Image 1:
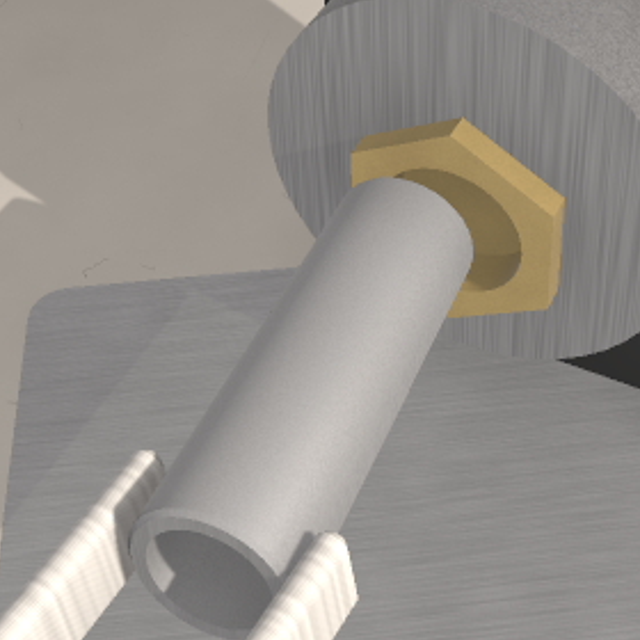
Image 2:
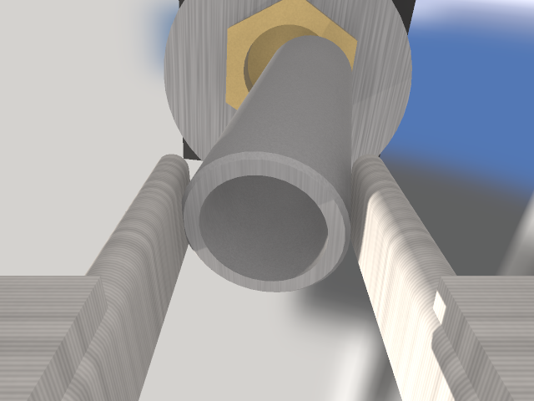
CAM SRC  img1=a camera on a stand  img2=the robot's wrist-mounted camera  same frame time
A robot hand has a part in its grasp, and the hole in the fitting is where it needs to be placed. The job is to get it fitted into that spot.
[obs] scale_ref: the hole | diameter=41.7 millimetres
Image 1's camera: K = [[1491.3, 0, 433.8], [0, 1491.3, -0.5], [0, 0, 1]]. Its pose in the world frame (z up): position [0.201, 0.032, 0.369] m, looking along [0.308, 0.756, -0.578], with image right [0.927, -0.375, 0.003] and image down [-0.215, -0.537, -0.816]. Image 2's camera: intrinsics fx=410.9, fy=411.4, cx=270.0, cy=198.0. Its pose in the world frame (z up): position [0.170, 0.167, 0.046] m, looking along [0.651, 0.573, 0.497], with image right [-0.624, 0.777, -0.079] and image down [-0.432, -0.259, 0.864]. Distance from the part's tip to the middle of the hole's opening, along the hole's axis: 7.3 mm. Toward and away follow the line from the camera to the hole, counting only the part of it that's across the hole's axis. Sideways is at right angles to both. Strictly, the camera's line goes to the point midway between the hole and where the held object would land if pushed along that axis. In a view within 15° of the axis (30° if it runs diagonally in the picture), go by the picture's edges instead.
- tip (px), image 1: x=404, y=236
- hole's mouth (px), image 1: x=448, y=231
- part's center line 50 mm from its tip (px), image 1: x=330, y=367
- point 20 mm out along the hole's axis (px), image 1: x=416, y=281
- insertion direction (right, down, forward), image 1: [0.42, -0.52, 0.74]
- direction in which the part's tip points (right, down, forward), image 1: [0.34, -0.49, 0.80]
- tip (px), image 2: x=308, y=80
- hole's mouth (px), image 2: x=288, y=73
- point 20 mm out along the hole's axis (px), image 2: x=286, y=84
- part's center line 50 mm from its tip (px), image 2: x=295, y=123
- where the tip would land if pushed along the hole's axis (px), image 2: x=308, y=76
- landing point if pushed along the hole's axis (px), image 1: x=416, y=218
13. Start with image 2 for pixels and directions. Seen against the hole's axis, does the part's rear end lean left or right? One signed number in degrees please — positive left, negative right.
+5
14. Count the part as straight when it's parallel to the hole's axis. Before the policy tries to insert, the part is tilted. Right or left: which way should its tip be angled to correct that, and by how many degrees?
Left, 5 degrees
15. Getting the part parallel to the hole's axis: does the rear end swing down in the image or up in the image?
up
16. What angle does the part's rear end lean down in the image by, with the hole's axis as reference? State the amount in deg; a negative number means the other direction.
+3
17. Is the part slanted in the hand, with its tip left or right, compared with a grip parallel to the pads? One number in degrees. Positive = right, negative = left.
+10
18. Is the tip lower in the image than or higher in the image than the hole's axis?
lower
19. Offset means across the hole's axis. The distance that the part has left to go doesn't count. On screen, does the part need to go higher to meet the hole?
Yes
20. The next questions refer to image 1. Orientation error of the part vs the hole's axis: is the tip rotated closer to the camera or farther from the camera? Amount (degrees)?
farther, 5°
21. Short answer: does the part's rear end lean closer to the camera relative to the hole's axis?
yes
